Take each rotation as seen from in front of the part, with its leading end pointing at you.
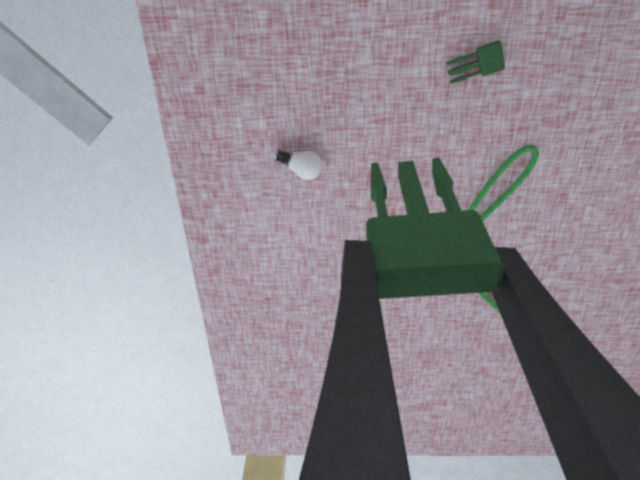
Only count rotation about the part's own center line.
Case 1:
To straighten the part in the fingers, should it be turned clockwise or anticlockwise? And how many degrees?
9° anticlockwise

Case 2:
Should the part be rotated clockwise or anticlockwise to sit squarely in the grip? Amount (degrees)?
9° anticlockwise
